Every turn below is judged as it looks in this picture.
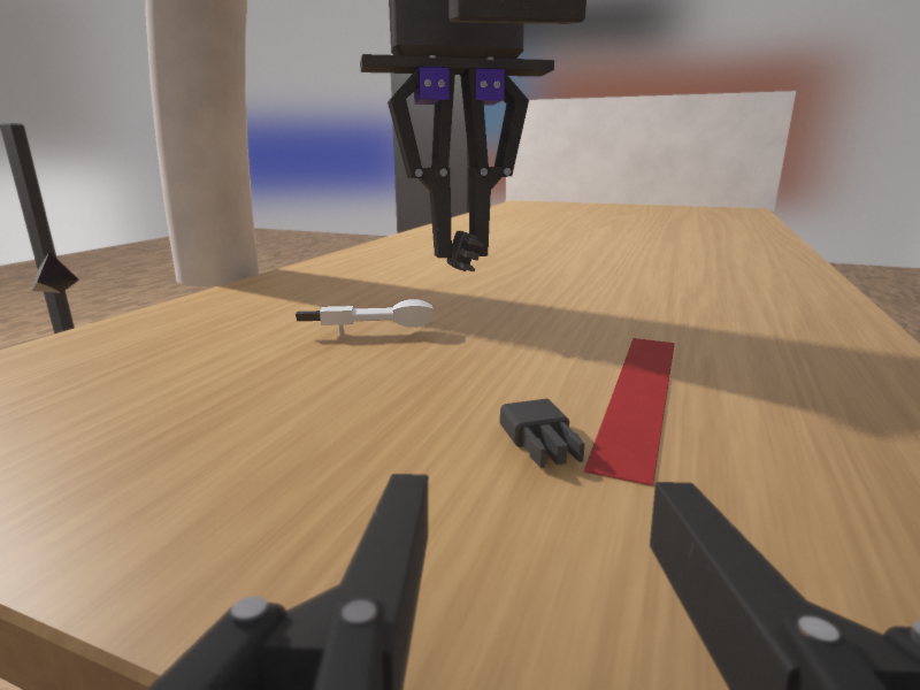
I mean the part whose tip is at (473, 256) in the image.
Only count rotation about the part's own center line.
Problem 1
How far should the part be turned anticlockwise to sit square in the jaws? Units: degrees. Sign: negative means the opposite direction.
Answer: 19.8
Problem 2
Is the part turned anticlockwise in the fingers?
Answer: no
